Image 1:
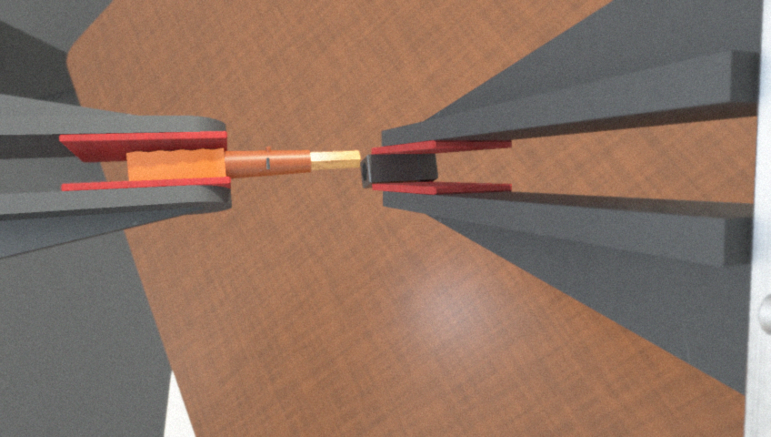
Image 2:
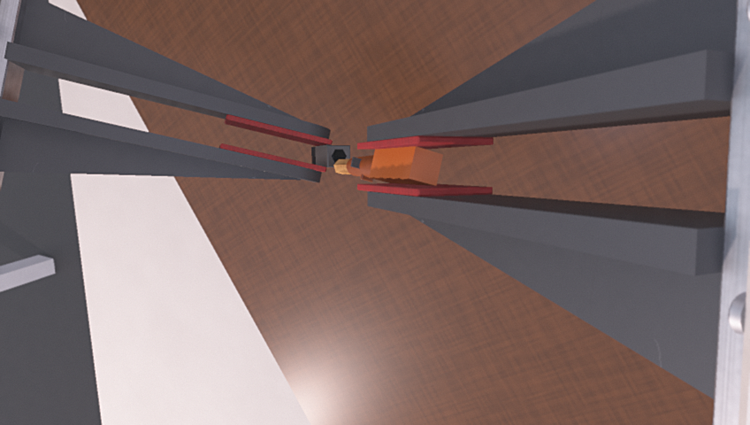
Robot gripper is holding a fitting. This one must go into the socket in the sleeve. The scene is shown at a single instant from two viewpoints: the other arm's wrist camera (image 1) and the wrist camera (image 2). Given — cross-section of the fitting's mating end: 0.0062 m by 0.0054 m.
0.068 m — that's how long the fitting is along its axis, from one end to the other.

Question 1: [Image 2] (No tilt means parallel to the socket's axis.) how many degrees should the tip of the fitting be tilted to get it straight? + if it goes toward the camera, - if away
-2°
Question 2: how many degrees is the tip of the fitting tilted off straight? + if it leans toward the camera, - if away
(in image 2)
+2°
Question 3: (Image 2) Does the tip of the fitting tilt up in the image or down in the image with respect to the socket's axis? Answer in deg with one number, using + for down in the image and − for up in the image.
0
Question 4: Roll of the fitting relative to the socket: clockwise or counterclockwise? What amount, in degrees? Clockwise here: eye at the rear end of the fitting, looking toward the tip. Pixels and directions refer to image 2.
clockwise, 14 degrees
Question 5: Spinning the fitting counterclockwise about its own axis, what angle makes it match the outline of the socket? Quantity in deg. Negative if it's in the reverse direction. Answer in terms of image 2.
+14
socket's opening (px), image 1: (364, 171)
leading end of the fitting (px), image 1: (358, 159)
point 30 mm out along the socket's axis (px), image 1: (271, 176)
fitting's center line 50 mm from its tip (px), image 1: (196, 166)
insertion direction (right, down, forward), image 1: [0.95, -0.07, 0.30]
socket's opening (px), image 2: (339, 156)
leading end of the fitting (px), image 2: (340, 166)
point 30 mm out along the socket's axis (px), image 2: (366, 154)
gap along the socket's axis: 2 mm
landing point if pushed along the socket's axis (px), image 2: (339, 166)
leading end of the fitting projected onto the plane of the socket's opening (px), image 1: (363, 158)
